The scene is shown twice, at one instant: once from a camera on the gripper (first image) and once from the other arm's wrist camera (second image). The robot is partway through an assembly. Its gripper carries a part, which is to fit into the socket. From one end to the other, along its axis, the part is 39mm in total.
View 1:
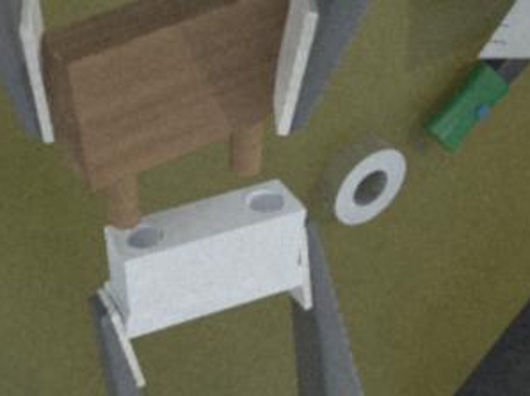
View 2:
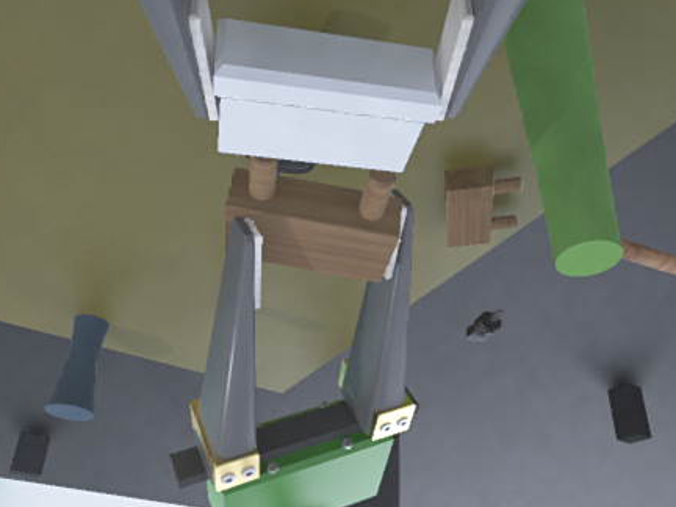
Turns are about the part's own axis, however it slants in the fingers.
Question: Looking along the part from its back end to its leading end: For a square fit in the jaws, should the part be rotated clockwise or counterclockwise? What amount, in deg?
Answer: 28.2° clockwise

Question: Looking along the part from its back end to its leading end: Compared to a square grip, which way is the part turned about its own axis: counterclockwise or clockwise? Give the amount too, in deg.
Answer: 28.2° counterclockwise

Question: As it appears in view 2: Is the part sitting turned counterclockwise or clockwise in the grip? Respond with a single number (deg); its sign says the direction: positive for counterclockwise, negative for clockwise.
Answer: -28.2

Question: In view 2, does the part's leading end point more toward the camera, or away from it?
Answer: Toward
